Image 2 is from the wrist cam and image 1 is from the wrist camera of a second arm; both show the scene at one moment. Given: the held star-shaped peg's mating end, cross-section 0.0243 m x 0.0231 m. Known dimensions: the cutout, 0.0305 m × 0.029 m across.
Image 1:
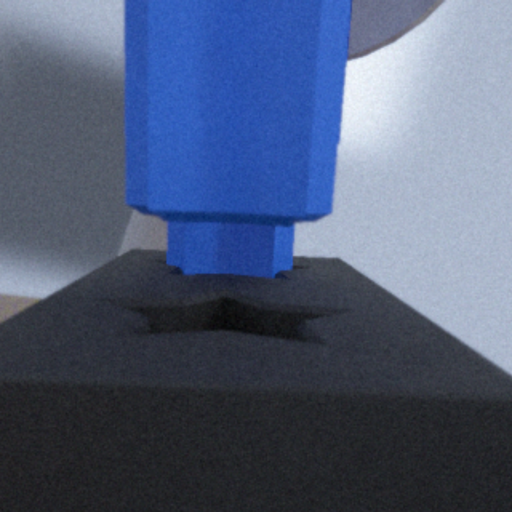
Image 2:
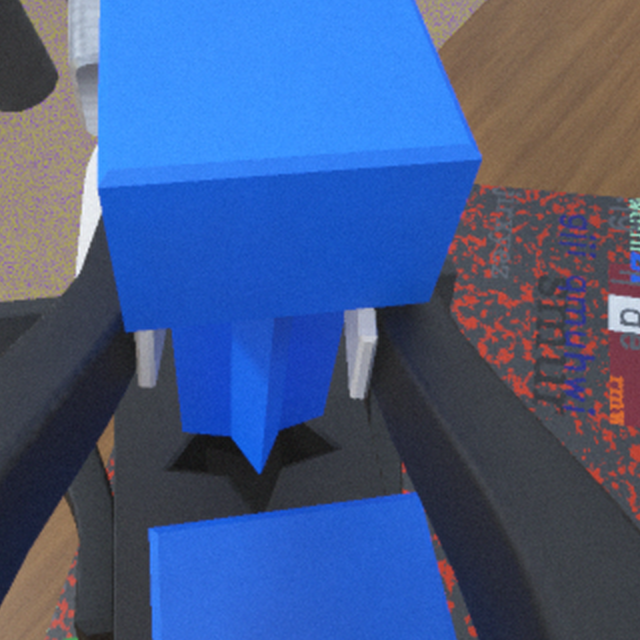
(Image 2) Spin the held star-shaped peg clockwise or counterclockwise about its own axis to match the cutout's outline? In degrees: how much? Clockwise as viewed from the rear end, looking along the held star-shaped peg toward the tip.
0°
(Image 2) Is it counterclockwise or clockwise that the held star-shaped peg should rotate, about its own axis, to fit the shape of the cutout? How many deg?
0°
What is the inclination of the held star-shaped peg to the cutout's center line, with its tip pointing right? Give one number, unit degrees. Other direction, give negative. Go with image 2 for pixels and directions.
0
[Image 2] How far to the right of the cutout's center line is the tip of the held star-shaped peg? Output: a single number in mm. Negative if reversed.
-0.2
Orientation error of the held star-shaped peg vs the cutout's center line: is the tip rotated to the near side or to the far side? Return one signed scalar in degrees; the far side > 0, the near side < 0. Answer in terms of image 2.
0
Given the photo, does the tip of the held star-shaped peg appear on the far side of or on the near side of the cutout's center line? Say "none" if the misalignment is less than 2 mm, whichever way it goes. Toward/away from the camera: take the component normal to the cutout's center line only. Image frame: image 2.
none
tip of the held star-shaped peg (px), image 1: (228, 220)
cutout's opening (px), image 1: (223, 312)
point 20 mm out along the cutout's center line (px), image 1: (230, 129)
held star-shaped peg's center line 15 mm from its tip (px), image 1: (233, 72)
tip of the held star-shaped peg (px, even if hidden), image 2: (250, 404)
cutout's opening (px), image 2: (250, 430)
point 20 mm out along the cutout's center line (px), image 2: (253, 382)
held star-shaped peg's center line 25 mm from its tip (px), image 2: (254, 334)
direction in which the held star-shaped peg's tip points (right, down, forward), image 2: [-0.05, 0.66, 0.75]
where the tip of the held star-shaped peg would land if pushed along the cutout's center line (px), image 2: (249, 428)
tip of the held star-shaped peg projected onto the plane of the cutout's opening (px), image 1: (224, 313)
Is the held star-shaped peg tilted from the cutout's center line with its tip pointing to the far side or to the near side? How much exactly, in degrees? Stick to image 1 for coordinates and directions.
0°
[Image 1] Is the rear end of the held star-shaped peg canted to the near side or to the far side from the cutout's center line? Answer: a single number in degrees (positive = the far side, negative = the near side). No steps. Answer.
0
